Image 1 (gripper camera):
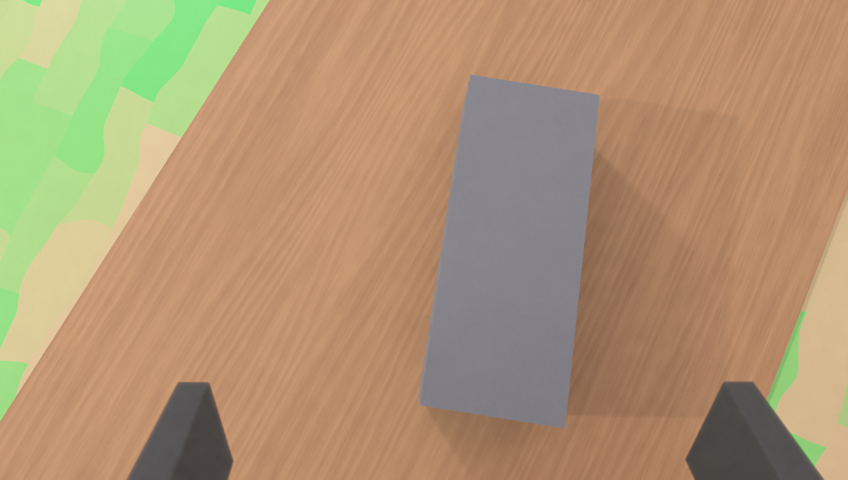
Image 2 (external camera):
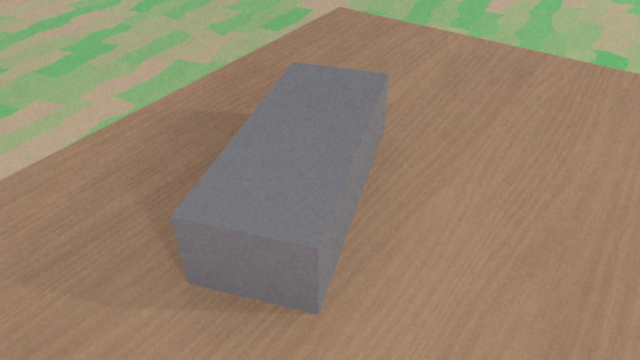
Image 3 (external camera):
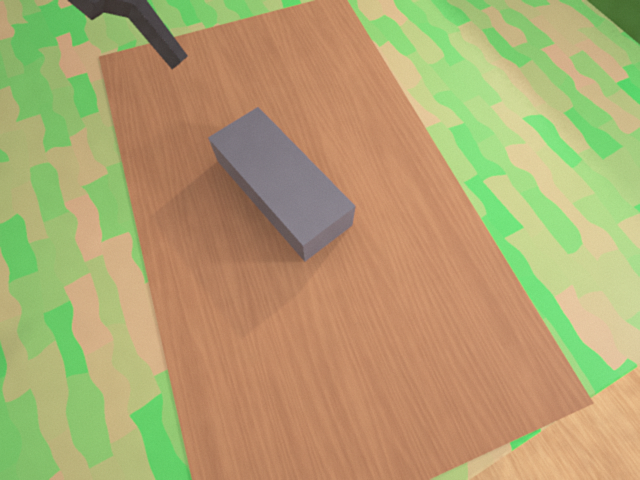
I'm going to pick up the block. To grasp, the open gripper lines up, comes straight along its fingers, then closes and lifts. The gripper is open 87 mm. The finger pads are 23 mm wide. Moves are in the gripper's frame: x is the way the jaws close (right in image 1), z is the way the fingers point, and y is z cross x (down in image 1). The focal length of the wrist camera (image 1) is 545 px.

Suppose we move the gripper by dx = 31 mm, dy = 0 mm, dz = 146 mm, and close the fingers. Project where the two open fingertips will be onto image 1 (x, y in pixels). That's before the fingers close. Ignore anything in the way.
(405, 114) and (621, 116)

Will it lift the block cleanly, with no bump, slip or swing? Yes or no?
Yes
